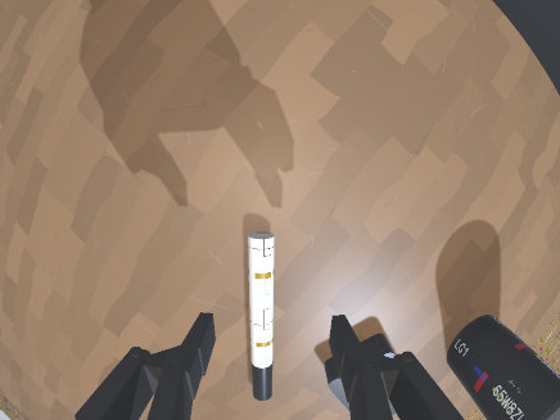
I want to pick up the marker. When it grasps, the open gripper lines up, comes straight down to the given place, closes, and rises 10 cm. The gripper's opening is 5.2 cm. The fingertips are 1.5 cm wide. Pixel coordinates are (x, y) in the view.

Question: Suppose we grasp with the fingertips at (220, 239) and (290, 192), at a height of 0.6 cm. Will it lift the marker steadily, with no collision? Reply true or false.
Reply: false
